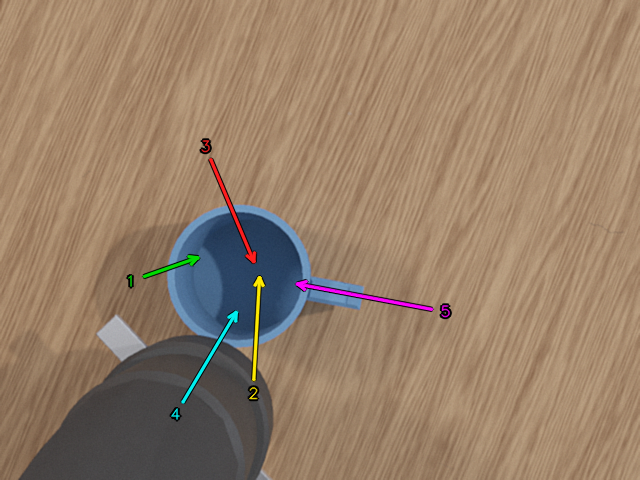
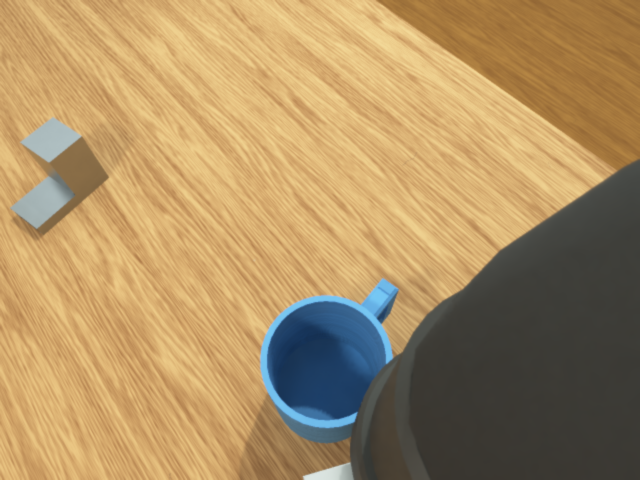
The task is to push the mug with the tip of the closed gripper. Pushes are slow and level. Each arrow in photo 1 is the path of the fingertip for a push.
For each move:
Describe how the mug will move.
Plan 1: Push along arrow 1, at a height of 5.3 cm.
It slides, and turns clockwise by about 10° (seen from above).
